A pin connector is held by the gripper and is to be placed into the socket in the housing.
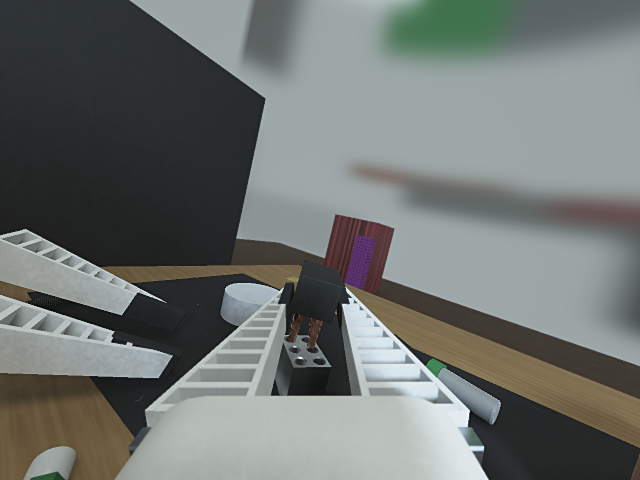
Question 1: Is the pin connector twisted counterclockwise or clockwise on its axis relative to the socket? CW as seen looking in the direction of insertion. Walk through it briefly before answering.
Across its leading end, its midline runs from [291, 329] to [313, 336]
Matched to the socket, that would run from [291, 332] to [313, 333]
So it's rolled about 21° clockwise
=> Clockwise
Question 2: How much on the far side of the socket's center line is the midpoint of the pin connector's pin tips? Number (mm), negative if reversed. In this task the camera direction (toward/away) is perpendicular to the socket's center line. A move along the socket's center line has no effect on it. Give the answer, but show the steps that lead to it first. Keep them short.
Leading end at [302, 332], socket at [303, 349]
Gap along the axis ≈ 8.9 mm
Pushed straight in, it lands at [299, 345]
Its miss has a component of 2.5 px to the far side
Scale that way ≈ 0.8 px/mm
Offset = 2.5 / 0.8 = 3.1 mm
=> 3.1
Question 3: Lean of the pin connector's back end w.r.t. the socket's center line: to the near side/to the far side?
Near side
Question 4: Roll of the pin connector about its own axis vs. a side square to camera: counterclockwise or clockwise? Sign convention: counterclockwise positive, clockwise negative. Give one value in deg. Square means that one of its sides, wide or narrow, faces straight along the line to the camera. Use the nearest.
5
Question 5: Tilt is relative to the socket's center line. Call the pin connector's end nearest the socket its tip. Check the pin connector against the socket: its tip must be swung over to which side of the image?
Right
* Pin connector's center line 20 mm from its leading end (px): [311, 304]
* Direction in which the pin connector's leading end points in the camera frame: [-0.29, 0.95, 0.13]
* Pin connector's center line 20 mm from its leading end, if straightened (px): [309, 303]
